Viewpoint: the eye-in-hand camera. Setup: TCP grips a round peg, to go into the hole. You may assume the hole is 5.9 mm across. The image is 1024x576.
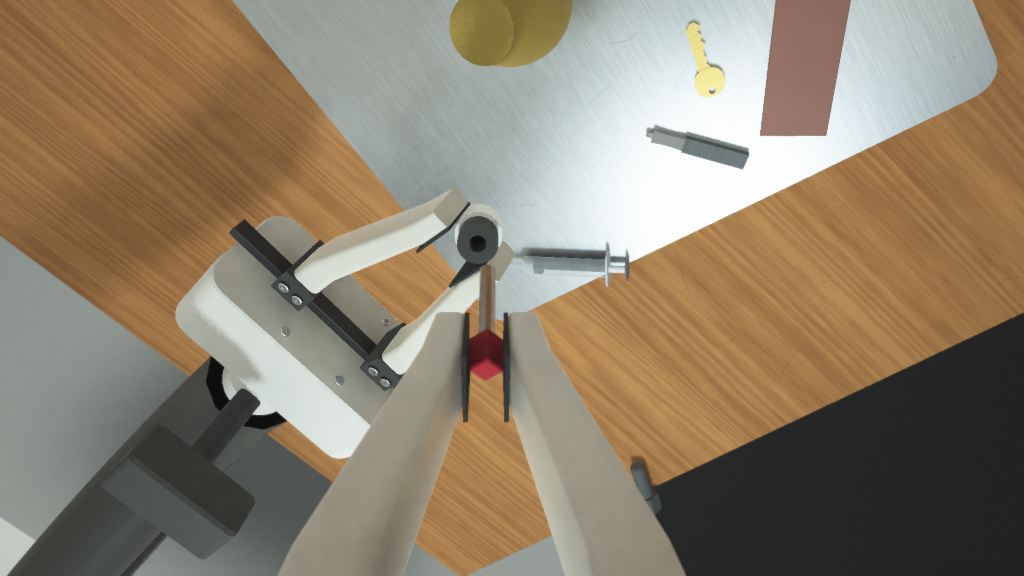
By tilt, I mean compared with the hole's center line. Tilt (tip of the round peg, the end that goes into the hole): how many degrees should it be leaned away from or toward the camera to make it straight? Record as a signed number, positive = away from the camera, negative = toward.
26°
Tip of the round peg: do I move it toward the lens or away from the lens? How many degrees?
Away from the lens, 26°
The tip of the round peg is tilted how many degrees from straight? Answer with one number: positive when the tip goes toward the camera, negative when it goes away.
+26°
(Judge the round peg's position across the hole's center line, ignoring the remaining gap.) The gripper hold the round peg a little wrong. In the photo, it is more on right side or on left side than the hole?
Right side
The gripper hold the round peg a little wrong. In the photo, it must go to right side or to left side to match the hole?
Left side
